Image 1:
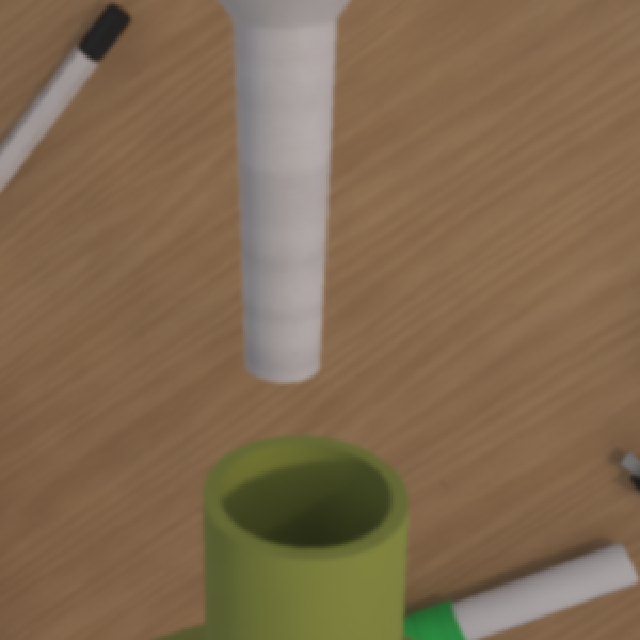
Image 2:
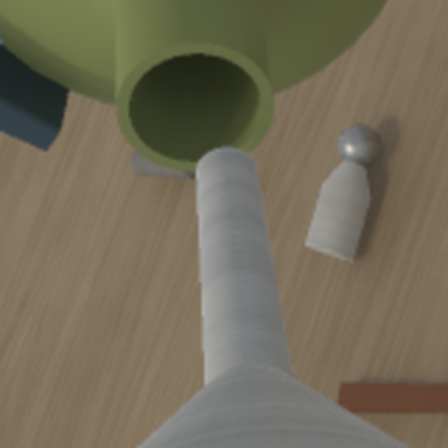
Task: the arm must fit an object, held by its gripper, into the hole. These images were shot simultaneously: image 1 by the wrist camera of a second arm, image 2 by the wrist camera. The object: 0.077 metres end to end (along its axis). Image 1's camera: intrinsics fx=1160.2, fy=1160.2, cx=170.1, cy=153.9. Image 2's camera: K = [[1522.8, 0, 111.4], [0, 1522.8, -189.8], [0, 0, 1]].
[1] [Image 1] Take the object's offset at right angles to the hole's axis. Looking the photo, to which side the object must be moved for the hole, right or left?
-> Right

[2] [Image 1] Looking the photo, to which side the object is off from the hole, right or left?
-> Left

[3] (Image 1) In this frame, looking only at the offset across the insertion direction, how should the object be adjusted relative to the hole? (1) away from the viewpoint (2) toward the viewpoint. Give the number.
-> 2

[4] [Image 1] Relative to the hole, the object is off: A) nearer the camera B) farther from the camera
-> B

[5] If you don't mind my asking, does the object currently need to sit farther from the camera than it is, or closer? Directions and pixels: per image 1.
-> closer
